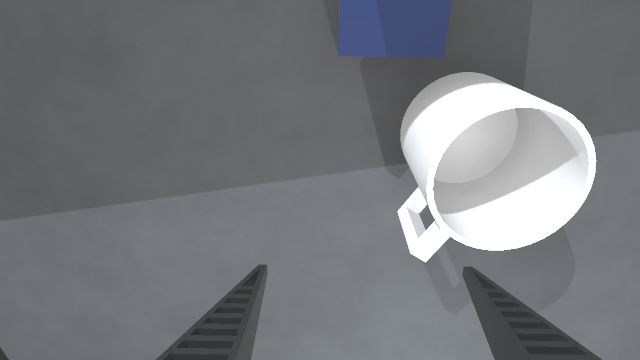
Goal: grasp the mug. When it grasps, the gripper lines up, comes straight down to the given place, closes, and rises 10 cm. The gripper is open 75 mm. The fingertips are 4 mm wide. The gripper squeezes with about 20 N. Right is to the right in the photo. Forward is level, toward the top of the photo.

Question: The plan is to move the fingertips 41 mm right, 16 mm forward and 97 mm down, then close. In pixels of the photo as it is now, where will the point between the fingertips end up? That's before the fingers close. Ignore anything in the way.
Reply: [422, 147]

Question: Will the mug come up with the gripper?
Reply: Yes.
